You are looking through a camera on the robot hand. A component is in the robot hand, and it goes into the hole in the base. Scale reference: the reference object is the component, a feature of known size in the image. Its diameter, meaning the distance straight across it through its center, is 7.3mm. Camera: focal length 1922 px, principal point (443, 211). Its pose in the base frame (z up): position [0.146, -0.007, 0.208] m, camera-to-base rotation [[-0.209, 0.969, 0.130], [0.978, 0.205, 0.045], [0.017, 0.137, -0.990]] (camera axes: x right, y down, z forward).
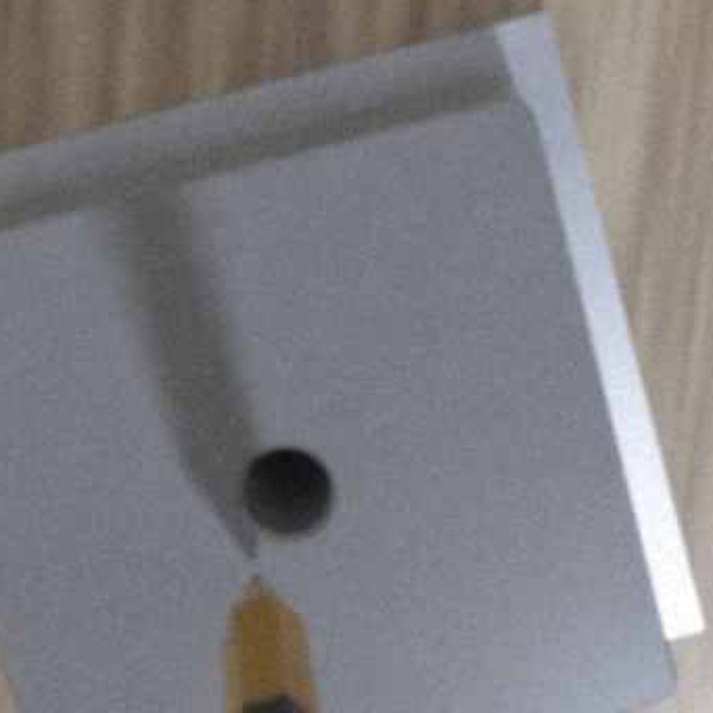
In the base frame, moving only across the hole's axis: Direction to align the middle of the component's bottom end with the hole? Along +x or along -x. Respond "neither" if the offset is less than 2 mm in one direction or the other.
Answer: -x
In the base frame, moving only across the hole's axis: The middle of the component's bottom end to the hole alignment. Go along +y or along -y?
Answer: +y
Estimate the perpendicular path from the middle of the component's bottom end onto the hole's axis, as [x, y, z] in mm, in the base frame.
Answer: [-7.9, 1.0, 0.0]
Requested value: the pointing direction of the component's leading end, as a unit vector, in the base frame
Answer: [0.02, -0.11, -0.99]
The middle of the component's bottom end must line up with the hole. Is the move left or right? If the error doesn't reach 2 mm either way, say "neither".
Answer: neither
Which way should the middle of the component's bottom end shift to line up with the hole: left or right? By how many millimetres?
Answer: Right, 0.8 mm
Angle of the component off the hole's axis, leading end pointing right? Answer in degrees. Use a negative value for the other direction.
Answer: -6
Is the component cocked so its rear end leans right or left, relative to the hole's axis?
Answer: Right
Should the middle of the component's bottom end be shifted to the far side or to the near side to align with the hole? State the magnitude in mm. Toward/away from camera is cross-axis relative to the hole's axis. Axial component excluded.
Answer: Near side, 7.9 mm
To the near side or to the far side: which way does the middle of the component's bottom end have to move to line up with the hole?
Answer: Near side
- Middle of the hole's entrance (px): (286, 493)
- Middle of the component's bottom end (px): (257, 577)
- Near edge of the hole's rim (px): (296, 450)
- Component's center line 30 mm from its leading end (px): (270, 705)
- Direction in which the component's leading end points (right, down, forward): [-0.13, -0.14, 0.98]
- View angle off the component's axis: 19°
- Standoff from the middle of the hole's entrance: 2.0 mm
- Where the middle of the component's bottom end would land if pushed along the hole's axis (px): (258, 570)
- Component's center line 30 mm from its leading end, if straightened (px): (226, 703)
